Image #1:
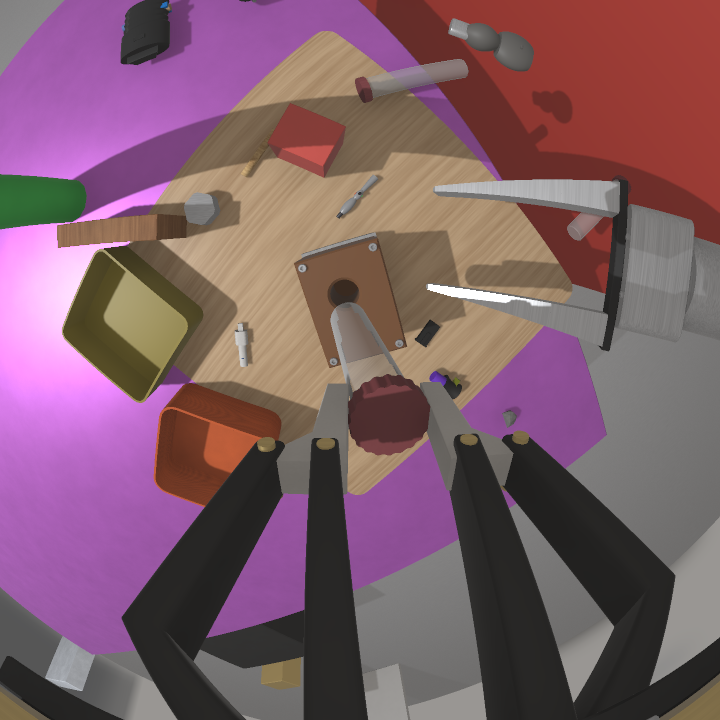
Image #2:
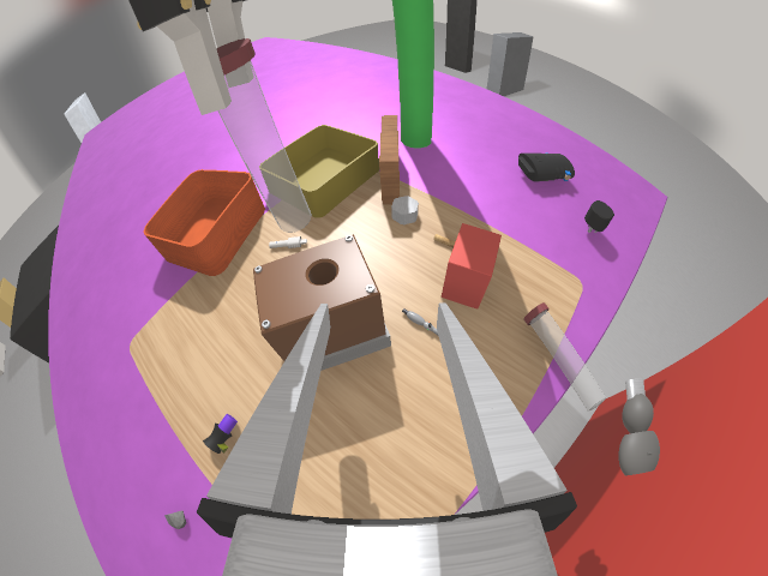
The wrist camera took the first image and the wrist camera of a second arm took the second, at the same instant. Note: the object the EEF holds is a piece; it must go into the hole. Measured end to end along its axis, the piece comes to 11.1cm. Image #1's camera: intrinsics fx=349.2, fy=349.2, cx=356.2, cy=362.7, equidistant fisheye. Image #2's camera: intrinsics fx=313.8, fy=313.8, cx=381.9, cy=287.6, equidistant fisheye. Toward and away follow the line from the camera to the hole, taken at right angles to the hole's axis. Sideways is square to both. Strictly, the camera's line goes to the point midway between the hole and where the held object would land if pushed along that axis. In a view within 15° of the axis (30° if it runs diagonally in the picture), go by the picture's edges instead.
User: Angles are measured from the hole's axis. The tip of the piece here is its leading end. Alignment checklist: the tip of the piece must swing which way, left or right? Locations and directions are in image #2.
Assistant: left
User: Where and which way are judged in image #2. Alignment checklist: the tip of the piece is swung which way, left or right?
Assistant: right
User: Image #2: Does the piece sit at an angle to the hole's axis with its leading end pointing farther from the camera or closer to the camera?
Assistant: farther
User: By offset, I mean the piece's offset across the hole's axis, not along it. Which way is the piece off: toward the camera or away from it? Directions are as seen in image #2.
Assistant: Toward the camera, 1.8 mm.
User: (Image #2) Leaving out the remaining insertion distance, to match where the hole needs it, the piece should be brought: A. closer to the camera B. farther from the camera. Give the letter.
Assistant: B
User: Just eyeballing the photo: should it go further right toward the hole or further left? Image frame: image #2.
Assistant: It should go further right.
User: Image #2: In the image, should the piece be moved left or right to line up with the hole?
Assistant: Right
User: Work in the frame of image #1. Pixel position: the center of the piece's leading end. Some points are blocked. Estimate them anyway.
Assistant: x=348, y=319
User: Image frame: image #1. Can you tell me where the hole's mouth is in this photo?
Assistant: x=344, y=294
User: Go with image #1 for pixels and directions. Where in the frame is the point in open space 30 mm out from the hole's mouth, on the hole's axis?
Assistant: x=343, y=302
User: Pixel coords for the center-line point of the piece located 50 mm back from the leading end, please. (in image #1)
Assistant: x=361, y=350
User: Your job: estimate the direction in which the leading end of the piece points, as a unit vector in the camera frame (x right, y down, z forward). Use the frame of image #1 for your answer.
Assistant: [-0.14, -0.41, 0.90]
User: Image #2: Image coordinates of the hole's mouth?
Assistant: x=322, y=271
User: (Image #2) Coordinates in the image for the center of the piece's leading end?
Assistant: x=295, y=219
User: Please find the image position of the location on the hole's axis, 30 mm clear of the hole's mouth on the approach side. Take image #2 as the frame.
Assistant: x=312, y=244
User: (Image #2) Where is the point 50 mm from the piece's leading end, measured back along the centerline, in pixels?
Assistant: x=265, y=158
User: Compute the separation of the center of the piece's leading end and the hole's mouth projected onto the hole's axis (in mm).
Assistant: 56.1 mm
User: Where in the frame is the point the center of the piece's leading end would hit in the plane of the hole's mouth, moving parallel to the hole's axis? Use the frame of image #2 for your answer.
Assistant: x=316, y=275
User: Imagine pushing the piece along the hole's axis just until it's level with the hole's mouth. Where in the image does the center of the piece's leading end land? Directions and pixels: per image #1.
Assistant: x=349, y=300
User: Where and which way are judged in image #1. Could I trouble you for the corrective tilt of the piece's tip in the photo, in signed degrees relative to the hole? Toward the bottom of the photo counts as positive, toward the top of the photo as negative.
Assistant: +2°
